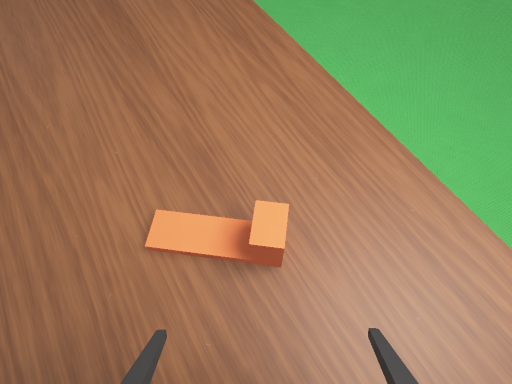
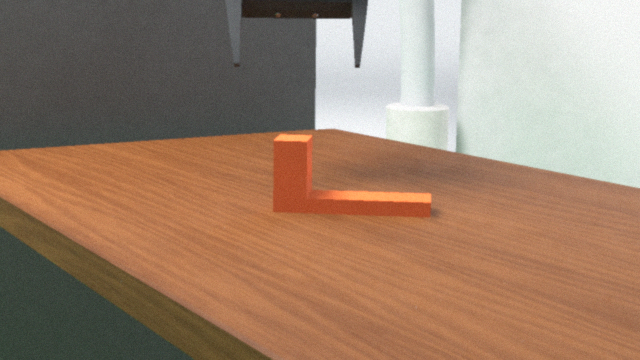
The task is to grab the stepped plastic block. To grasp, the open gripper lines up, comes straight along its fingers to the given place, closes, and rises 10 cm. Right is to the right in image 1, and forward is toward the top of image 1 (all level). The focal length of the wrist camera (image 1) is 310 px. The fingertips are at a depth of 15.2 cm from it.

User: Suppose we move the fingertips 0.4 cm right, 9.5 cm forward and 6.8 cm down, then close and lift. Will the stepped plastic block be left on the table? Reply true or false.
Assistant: false

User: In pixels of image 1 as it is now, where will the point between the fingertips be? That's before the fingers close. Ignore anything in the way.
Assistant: (269, 211)

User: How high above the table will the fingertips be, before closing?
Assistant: 4.0 cm

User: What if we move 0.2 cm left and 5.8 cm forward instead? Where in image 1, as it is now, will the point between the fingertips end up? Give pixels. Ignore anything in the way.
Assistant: (261, 222)

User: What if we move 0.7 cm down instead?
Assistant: (265, 333)

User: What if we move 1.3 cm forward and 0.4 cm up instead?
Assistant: (266, 304)

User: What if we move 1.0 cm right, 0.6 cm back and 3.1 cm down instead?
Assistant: (283, 348)

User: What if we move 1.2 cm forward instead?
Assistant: (266, 306)

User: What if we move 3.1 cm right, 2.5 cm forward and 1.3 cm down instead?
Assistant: (320, 285)

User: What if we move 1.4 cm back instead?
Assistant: (266, 365)

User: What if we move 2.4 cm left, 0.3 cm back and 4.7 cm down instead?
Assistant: (228, 341)
